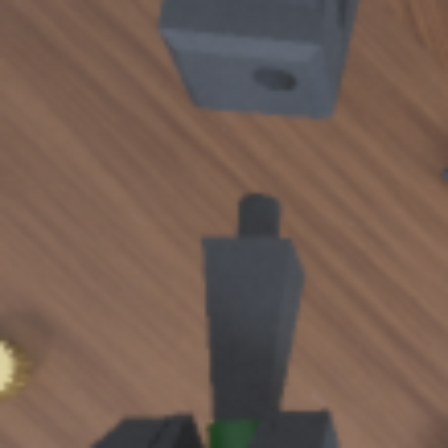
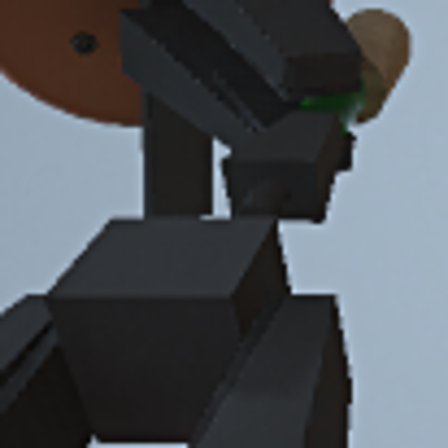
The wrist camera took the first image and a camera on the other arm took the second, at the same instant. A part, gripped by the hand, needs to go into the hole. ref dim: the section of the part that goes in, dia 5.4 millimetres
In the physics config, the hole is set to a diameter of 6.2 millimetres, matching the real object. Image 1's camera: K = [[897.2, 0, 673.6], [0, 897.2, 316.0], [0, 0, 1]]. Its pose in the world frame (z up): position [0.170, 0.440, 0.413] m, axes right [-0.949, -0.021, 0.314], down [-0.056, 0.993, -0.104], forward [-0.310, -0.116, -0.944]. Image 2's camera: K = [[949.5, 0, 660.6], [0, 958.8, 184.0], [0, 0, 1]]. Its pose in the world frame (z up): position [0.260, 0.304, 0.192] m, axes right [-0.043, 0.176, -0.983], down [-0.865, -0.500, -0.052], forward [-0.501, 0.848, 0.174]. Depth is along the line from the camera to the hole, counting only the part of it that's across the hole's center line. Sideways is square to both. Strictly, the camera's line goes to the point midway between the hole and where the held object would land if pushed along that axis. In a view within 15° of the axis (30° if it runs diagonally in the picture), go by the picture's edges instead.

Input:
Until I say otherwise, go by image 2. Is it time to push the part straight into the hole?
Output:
Yes. It's lined up and straight, so push it straight in.

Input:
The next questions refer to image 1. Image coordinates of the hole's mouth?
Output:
x=275, y=79

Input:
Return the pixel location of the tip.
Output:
x=260, y=201

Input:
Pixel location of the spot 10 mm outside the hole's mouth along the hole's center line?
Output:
x=268, y=139

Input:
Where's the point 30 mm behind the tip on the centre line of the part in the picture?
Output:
x=246, y=409

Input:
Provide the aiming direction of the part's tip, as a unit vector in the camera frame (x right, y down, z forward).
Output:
[-0.07, -0.95, 0.29]

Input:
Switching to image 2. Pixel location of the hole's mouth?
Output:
x=204, y=303

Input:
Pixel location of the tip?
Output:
x=253, y=219

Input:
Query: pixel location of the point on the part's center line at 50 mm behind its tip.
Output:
x=344, y=89

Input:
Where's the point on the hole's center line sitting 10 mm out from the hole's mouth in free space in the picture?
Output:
x=231, y=259

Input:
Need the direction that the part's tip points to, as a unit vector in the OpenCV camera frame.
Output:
[0.02, 0.47, -0.88]

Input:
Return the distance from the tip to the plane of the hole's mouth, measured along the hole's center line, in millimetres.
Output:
20.1 mm

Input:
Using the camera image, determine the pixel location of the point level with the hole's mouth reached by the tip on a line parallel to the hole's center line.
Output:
x=202, y=302

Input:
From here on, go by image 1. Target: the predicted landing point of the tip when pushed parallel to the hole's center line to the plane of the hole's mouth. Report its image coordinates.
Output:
x=273, y=79
